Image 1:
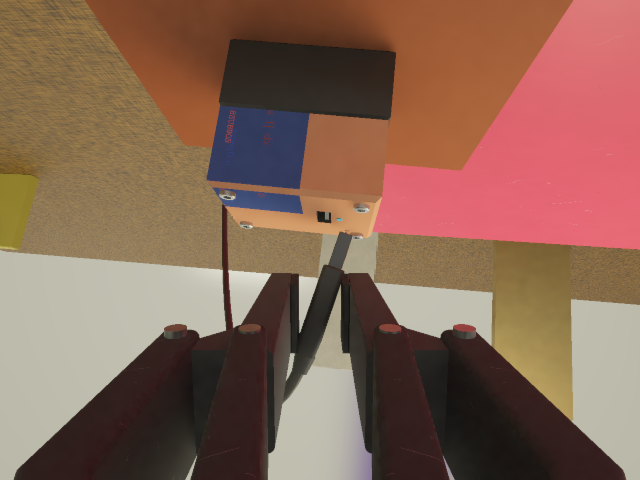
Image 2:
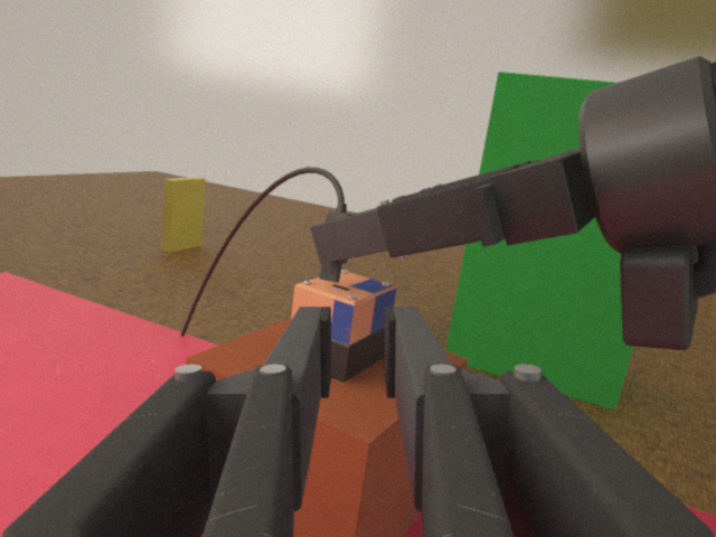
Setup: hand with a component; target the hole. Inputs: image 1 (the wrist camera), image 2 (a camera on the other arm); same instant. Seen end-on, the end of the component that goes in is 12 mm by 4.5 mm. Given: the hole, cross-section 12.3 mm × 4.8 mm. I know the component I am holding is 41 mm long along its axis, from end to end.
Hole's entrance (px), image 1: (324, 217)
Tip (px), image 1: (345, 236)
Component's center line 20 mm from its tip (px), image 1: (326, 292)
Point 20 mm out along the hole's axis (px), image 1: (317, 276)
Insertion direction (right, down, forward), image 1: [0.11, -0.96, 0.25]
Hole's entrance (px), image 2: (341, 287)
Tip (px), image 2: (329, 280)
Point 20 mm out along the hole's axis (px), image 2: (345, 256)
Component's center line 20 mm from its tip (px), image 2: (334, 248)
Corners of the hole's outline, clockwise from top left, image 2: (330, 285), (335, 284), (351, 289), (347, 291)
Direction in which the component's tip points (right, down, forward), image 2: [-0.17, 0.98, 0.03]
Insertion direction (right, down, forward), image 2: [-0.13, 0.96, 0.26]
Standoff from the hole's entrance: 4.6 mm
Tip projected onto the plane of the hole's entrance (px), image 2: (328, 288)
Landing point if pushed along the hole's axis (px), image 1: (347, 223)
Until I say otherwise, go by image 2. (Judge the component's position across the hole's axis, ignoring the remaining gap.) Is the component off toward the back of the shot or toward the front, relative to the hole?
Toward the front
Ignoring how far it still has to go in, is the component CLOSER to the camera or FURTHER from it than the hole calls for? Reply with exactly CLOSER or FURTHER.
CLOSER
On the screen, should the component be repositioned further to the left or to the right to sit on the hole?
It should be repositioned further to the right.
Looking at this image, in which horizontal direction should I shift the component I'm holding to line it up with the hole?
To the right.
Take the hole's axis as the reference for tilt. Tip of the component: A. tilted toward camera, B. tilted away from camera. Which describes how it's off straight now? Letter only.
A
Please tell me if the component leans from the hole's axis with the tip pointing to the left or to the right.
Left
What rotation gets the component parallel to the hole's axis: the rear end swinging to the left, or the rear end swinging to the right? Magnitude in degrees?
3 deg left
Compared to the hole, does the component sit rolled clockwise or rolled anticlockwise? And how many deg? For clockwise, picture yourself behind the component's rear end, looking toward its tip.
2 deg clockwise
